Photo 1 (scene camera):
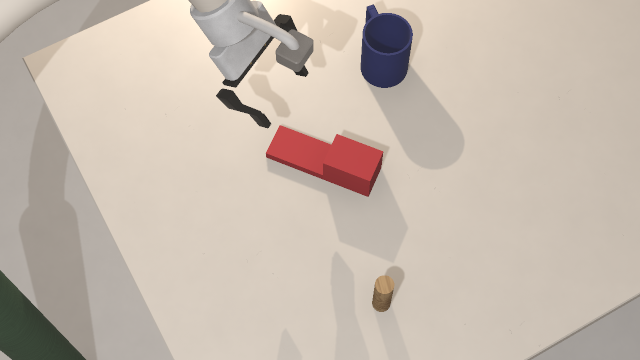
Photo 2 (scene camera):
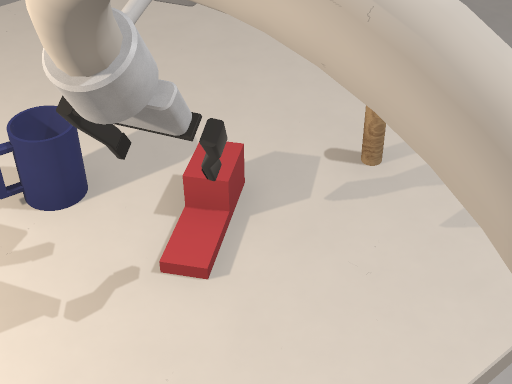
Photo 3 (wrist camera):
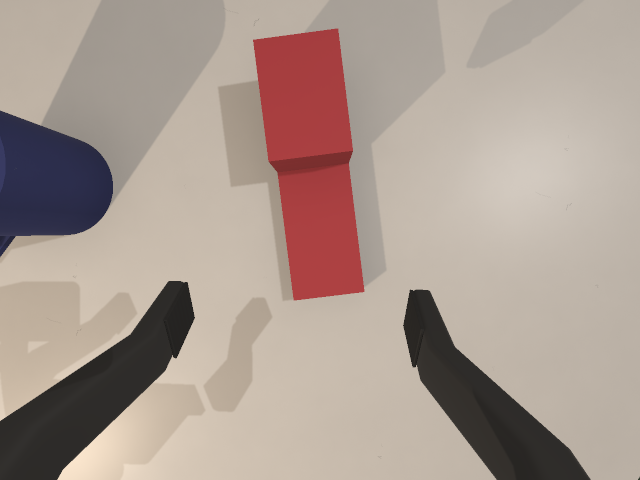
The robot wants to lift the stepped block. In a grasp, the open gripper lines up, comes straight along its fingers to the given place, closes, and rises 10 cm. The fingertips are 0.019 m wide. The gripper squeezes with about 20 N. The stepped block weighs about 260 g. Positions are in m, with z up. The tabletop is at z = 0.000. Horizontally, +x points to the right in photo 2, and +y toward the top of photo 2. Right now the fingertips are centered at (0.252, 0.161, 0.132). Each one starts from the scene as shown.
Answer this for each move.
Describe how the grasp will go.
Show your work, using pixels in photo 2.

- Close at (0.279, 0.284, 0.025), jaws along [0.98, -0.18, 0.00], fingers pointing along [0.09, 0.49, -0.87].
Open fingertips: (172, 169) and (245, 176)
Their height above the table: 0.025 m
Way in: clear.
The fingers overlap it by 0.043 m from their tips.
Width at the pads: 0.051 m
Once gripped, the pads press on it head-on.
Weight: about 260 g
Center of mass: (210, 194)
The pads can hold that.
Answer: It's held firmly, and lifts cleanly.

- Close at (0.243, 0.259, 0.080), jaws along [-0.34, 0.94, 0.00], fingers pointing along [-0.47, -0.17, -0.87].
Open fingertips: (162, 125) and (183, 168)
Their height above the table: 0.080 m
Way in: clear.
Between the pads: nothing. They close 0.036 m to the side of it.
Answer: The fingers miss it, and close on air.
